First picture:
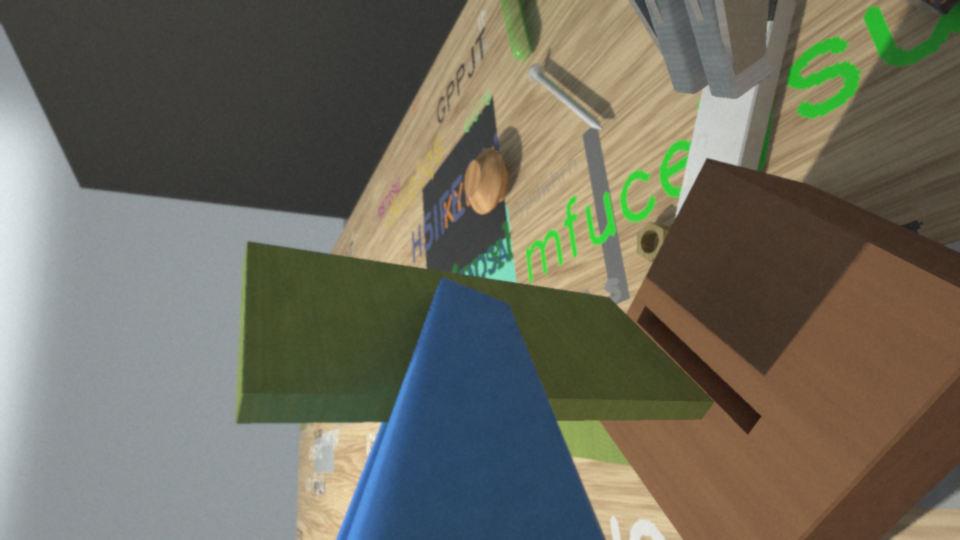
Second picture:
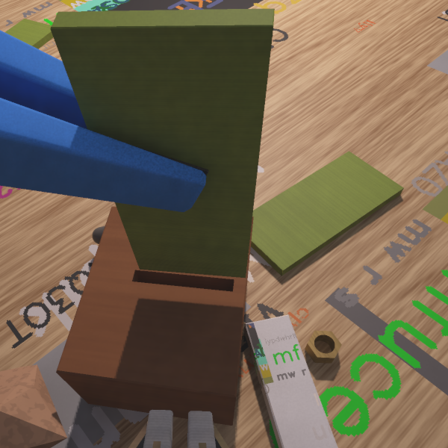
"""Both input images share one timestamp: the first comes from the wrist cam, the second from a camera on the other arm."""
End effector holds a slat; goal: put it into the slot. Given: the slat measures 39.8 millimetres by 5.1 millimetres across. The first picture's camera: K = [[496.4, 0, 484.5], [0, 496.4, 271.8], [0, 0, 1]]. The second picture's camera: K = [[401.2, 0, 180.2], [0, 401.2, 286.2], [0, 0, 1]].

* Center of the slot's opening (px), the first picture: [690, 362]
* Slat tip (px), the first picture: [650, 350]
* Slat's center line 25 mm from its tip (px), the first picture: [569, 343]
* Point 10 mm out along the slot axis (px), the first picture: [660, 362]
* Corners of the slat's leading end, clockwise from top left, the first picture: [609, 296], [715, 401], [702, 419], [600, 312]
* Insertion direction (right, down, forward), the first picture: [0.89, 0.07, 0.46]
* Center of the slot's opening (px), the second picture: [182, 280]
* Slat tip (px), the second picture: [192, 267]
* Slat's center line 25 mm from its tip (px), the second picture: [187, 229]
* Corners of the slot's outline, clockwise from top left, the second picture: [135, 269], [234, 279], [232, 291], [131, 281]
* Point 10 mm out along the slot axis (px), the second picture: [180, 266]
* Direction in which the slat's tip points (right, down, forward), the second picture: [0.09, 0.45, 0.89]
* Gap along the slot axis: 9 mm
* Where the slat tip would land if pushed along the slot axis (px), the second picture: [193, 281]
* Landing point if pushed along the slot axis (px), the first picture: [678, 350]

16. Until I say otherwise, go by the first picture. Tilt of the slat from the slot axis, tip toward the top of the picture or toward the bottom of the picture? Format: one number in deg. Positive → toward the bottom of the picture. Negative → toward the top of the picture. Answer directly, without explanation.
3

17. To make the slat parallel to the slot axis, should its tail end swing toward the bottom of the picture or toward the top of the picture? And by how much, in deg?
3 degrees down

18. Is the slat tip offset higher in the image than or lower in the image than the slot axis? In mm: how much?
3 mm higher

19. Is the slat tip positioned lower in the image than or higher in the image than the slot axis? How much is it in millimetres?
3 mm higher

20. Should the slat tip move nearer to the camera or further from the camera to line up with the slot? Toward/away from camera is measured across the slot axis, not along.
Nearer

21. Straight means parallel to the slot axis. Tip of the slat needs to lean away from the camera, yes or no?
No

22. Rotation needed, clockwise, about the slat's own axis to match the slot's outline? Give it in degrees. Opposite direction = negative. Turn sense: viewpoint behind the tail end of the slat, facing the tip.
1

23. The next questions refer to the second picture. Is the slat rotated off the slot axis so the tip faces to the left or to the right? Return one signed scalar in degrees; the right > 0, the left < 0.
1

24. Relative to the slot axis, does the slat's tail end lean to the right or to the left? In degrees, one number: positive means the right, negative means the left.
-1
